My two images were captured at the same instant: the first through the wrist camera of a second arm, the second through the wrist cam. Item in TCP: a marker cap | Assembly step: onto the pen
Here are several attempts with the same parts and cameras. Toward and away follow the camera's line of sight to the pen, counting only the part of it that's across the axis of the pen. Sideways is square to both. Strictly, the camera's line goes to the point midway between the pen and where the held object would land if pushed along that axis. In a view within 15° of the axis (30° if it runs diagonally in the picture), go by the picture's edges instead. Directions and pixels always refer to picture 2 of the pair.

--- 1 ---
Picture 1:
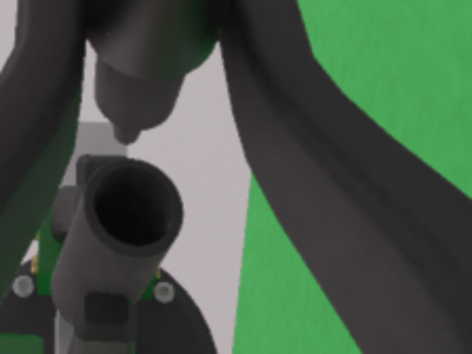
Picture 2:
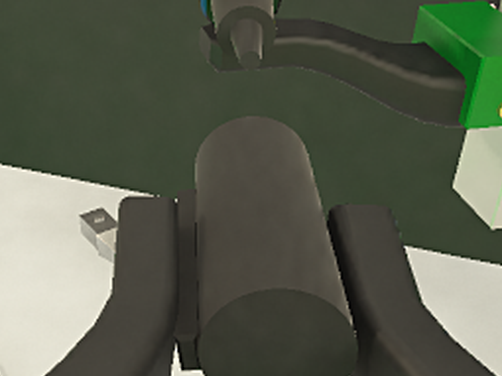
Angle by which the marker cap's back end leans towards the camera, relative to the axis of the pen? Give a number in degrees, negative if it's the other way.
5

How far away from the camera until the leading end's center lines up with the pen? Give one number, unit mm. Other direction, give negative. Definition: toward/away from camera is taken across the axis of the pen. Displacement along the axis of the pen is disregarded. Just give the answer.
-4
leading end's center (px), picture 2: (251, 166)

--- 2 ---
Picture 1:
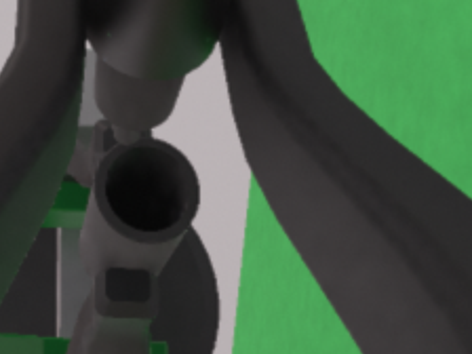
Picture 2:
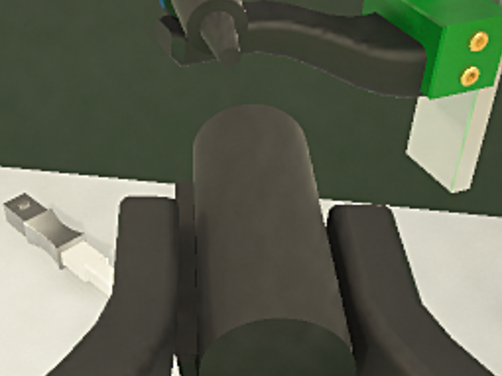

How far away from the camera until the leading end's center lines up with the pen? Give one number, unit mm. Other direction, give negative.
-4
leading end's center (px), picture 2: (249, 151)
